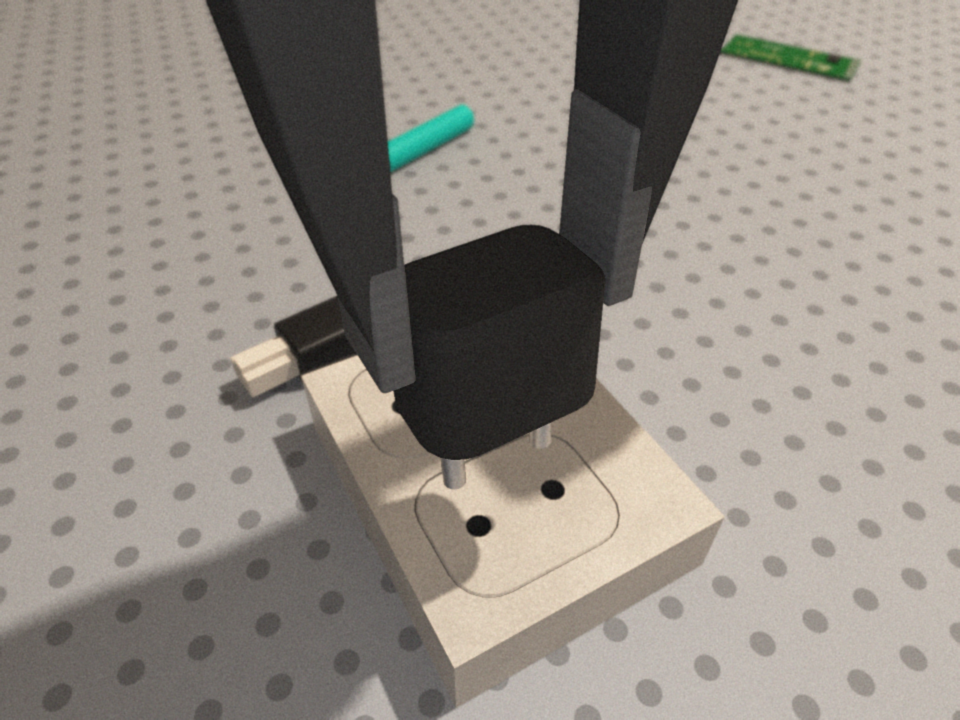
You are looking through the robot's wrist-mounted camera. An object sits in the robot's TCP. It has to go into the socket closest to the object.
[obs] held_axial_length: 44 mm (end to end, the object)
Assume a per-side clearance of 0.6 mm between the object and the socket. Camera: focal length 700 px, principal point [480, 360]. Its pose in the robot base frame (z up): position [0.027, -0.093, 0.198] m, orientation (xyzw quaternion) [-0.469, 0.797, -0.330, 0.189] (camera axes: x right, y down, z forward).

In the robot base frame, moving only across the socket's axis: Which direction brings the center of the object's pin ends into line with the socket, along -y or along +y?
-y
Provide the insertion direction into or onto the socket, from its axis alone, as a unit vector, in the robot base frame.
[0.00, 0.00, -1.00]
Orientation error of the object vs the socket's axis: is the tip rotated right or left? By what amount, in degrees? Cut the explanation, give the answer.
Right, 3 degrees
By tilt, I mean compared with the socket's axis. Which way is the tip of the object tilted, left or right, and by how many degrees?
Right, 3 degrees
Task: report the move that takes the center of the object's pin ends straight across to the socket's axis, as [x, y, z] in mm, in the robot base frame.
[1.0, -5.9, 0.0]
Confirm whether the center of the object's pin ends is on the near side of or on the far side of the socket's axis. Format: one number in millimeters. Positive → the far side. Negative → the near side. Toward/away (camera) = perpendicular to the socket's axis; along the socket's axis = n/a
-4.1
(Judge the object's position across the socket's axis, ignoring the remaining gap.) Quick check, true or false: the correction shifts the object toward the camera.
False
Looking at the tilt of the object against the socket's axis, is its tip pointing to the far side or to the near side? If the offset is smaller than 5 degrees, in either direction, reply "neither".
neither
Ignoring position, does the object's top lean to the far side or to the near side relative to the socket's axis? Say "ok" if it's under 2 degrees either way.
Far side
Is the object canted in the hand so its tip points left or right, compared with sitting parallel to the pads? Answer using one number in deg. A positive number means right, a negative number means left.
1
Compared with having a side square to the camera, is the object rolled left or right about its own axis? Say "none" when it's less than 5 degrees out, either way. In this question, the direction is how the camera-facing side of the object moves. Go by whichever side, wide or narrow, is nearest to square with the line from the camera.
Right
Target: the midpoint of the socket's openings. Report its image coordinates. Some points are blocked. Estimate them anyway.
[516, 507]
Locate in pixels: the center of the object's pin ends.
[498, 461]
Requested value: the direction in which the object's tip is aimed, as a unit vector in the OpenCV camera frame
[0.04, 0.74, 0.68]
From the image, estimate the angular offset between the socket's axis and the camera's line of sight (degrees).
33 degrees
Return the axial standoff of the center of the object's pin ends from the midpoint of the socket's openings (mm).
21.8 mm
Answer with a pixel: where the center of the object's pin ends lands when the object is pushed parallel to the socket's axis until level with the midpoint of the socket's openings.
[495, 522]
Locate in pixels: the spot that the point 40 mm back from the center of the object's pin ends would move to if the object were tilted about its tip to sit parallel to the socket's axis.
[505, 303]
